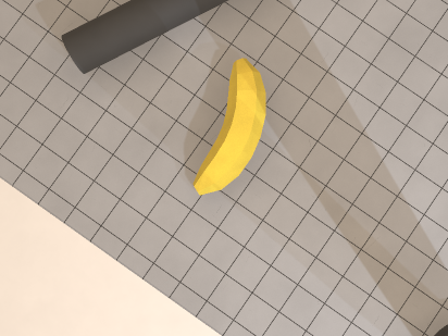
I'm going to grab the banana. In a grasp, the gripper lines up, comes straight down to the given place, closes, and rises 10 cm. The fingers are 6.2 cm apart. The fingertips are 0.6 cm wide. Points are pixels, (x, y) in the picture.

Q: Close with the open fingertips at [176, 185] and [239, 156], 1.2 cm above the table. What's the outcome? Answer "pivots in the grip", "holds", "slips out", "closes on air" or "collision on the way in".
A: collision on the way in
